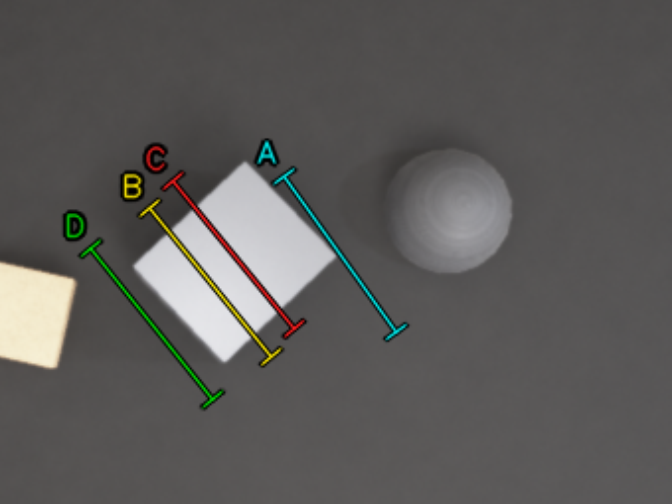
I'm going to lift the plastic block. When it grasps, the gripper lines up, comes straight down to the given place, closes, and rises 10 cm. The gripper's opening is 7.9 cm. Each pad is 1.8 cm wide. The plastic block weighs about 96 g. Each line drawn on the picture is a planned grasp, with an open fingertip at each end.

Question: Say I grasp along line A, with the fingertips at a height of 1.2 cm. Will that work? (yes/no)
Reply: no
